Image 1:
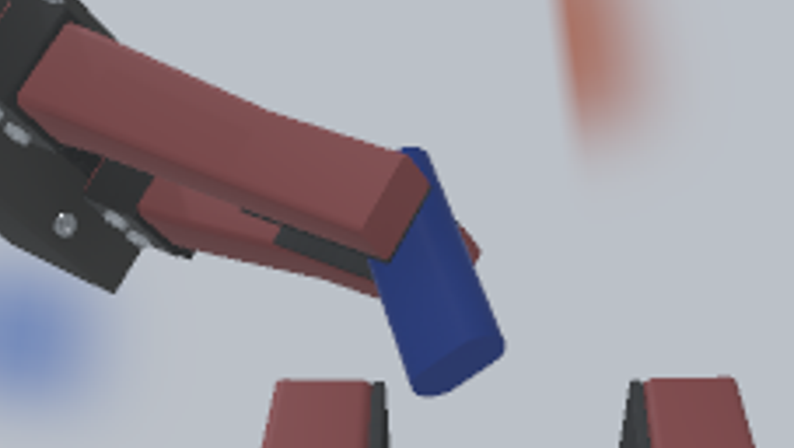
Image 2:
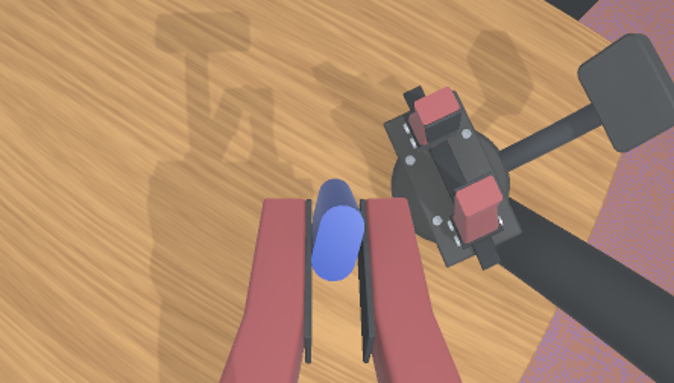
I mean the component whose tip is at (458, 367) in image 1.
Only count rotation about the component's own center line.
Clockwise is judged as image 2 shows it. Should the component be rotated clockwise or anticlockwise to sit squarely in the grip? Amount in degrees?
anticlockwise, 13.7 degrees
